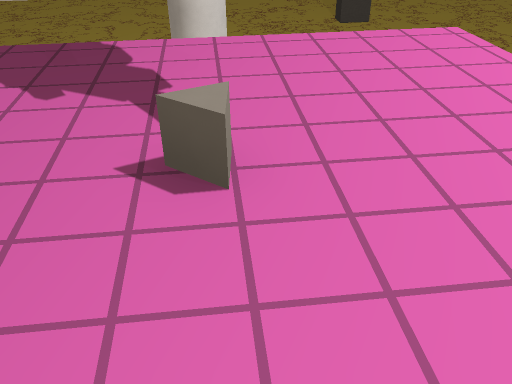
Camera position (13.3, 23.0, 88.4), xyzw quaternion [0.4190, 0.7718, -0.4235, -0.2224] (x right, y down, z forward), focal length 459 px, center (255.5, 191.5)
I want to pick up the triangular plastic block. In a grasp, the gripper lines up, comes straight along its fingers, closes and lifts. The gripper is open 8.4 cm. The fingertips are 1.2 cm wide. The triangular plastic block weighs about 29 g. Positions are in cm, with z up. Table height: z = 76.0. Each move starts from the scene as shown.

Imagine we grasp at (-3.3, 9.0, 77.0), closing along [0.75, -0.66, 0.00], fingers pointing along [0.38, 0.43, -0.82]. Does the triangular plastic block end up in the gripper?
Yes.

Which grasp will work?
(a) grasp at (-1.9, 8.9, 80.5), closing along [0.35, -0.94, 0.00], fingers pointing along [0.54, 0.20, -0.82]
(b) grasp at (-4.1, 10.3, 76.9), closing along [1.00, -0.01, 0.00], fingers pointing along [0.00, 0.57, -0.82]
(b)
